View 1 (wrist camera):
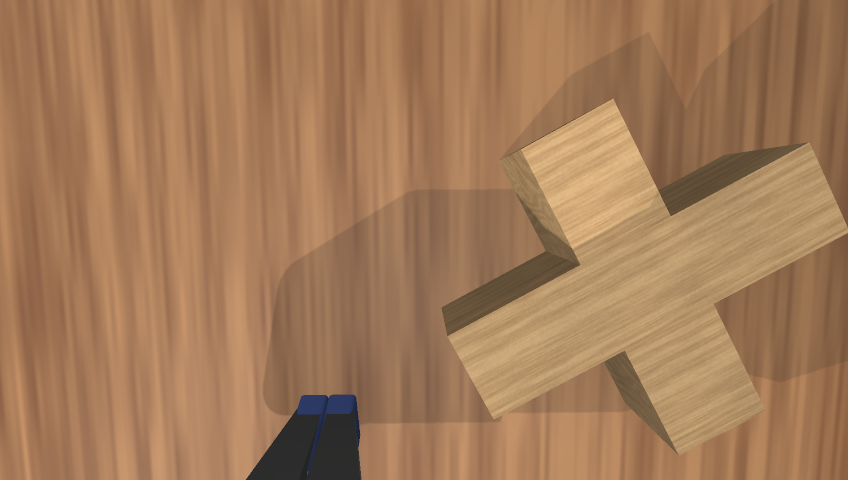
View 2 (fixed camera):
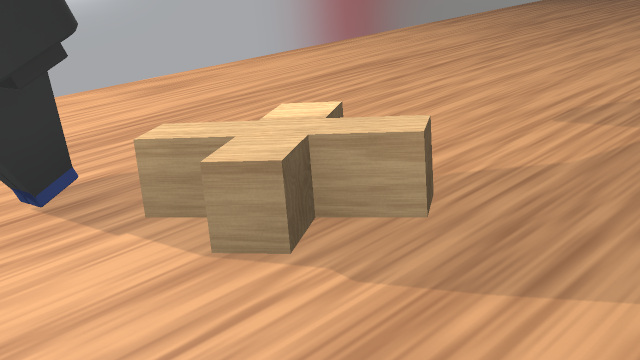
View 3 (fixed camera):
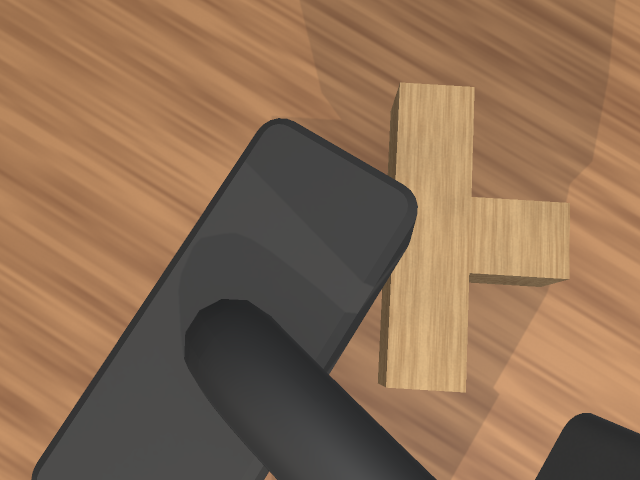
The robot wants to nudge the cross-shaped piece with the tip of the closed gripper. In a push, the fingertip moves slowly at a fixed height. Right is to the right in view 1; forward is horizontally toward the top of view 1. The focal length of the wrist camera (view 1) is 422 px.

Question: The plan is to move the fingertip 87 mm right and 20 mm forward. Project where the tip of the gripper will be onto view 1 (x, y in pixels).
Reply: (601, 355)

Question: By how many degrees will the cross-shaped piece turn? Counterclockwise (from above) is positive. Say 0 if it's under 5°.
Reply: 28

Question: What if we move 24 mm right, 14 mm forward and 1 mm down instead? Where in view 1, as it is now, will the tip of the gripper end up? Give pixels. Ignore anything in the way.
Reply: (405, 372)

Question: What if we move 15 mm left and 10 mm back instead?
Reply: (287, 446)

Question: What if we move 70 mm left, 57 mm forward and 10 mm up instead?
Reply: (74, 244)
